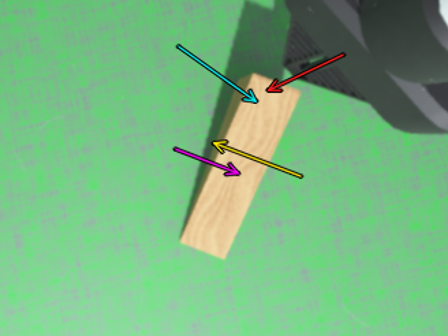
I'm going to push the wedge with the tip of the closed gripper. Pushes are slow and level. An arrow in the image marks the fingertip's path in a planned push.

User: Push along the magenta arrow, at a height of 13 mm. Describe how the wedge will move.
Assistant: It slides, and turns counterclockwise by about 30° (seen from above).

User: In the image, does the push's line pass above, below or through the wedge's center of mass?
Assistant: Below it

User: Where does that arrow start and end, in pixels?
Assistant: From [175, 149] to [237, 173]
